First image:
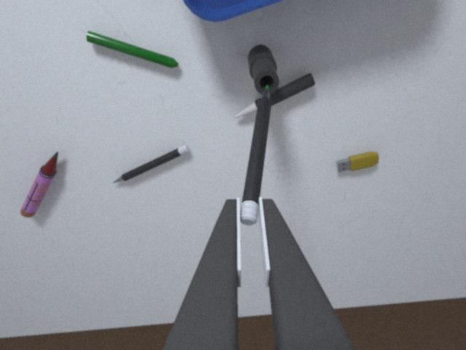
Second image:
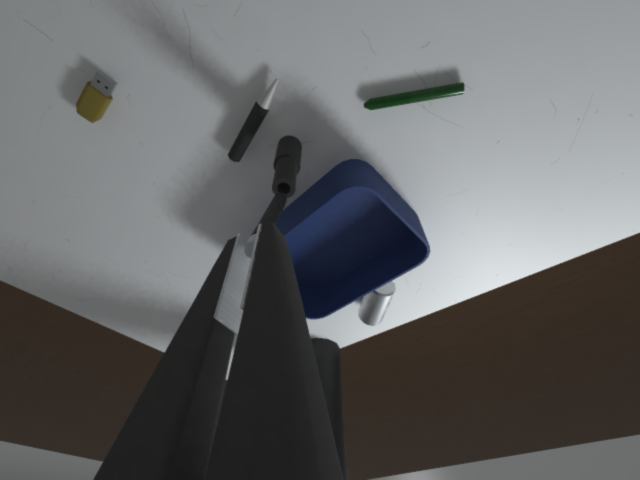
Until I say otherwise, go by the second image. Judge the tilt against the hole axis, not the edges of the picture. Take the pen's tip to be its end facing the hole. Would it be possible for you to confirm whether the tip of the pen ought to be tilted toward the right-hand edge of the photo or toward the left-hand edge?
It ought to be tilted toward the left-hand edge.
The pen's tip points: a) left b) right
b
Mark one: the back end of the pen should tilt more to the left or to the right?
right
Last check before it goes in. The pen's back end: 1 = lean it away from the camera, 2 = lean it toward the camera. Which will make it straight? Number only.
1
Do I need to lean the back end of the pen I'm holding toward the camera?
No.
